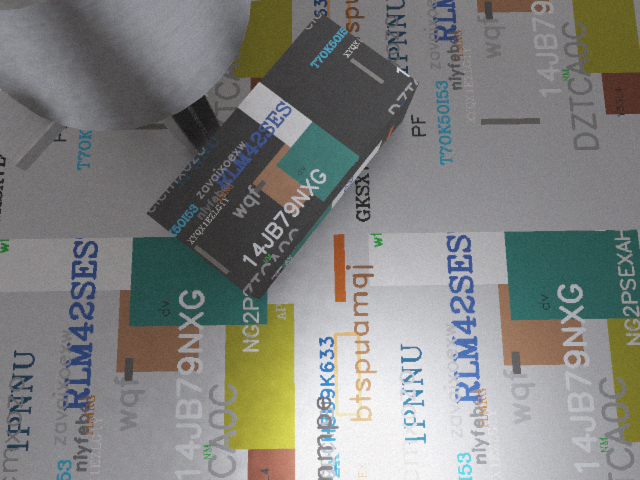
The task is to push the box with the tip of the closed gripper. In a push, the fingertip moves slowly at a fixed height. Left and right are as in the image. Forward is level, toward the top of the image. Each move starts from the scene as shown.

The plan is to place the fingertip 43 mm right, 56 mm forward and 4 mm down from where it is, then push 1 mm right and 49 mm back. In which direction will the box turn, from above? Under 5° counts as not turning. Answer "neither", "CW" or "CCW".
CW

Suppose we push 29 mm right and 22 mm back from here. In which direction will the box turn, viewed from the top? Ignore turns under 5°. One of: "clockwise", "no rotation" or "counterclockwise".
counterclockwise

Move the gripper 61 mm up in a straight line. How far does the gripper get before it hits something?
All the way

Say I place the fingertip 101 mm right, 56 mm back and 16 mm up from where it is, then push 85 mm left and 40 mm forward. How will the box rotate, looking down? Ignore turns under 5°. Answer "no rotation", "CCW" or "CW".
CW

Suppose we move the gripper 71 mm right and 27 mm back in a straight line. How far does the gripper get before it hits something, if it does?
About 10 mm

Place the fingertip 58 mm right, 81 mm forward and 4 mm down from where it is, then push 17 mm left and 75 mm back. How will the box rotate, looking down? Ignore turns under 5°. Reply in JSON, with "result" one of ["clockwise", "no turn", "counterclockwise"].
{"result": "clockwise"}

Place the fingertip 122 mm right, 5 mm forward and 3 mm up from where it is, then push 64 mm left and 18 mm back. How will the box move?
It slides, and turns counterclockwise by about 15° (seen from above).

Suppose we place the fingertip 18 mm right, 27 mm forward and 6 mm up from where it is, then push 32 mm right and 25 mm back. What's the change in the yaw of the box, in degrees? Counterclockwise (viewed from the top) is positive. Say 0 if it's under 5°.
-19

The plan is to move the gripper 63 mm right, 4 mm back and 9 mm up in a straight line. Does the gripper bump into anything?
Yes.

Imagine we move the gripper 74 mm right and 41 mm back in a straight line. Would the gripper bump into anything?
Yes
